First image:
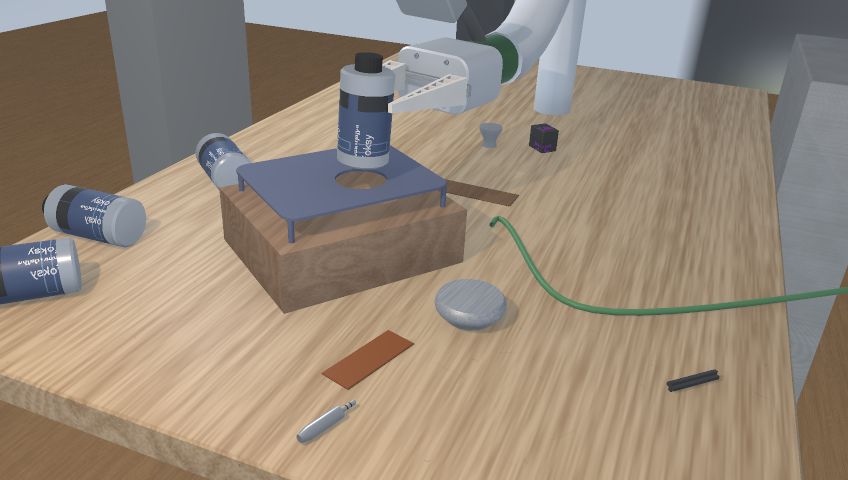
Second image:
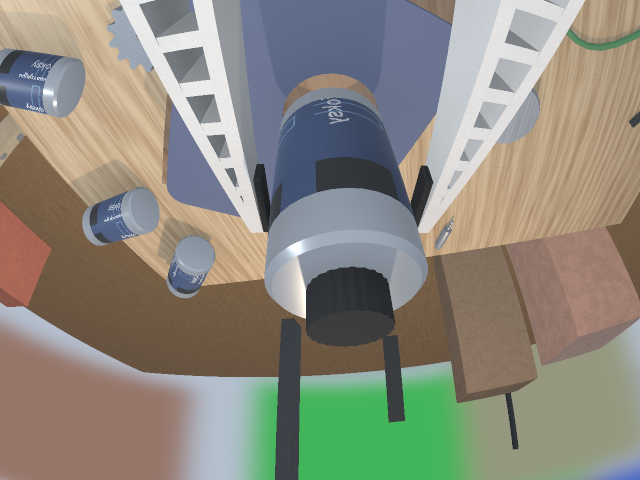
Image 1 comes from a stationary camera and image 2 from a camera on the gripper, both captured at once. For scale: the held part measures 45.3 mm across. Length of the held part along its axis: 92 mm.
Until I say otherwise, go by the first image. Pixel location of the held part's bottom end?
(362,160)
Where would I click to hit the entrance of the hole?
(361,178)
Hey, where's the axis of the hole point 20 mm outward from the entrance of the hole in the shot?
(361,157)
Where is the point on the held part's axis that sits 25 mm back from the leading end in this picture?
(364,133)
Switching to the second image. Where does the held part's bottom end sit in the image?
(331,131)
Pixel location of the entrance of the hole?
(330,116)
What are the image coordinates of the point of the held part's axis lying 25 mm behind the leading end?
(335,165)
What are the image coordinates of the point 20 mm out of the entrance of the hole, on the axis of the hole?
(331,140)
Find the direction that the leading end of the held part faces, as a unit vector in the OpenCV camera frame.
[-0.03, -0.77, 0.64]
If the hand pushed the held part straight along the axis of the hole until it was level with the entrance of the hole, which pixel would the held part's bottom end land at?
(330,113)
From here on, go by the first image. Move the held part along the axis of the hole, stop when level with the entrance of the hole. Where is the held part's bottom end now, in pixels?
(362,177)
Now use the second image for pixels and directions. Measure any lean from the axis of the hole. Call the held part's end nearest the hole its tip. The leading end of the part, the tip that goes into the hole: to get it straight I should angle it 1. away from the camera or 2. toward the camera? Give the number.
2
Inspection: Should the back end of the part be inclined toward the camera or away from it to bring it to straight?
The back end should be inclined 3° away from the camera.
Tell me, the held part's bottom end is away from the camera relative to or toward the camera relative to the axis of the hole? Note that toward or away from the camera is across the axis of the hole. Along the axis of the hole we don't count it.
Toward
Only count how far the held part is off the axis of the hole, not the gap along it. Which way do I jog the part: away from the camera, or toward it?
away
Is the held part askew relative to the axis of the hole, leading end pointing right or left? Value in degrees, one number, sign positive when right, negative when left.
-2
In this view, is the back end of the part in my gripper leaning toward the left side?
No
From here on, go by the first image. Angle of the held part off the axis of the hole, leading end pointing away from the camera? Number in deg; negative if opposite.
-1
